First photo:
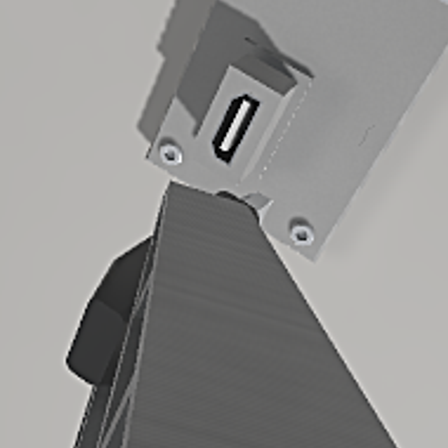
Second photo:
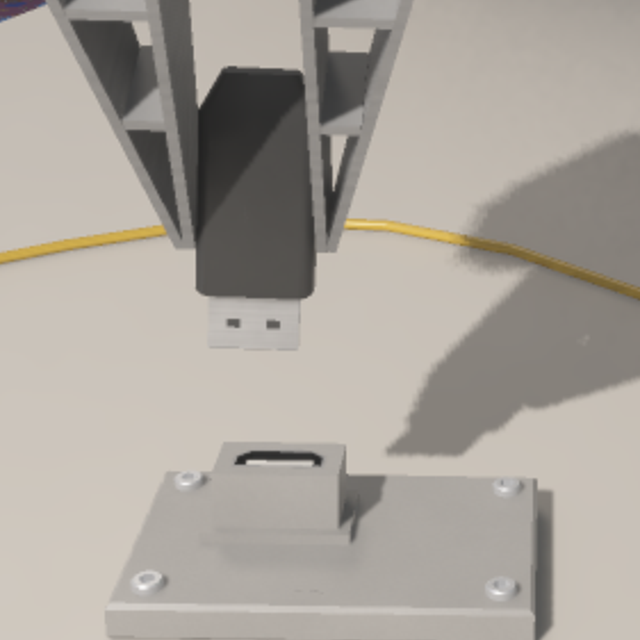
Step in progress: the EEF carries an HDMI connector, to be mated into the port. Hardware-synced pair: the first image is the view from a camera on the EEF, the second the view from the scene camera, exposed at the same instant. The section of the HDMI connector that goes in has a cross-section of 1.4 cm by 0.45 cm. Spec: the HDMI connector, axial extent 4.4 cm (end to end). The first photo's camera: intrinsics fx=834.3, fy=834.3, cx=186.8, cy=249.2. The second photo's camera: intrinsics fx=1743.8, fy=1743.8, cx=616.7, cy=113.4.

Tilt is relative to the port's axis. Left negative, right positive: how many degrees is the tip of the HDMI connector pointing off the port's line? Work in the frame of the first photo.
5°

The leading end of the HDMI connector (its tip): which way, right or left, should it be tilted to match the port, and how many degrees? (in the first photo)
Left, 5°

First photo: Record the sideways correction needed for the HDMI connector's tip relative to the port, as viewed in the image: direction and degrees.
Left, 5°

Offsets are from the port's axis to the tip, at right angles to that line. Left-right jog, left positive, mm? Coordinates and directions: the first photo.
12.2 mm

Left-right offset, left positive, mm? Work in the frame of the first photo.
-12.2 mm

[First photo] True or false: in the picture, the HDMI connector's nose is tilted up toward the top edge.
False

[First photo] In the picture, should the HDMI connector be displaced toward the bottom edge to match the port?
No

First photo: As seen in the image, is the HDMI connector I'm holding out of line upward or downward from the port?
downward
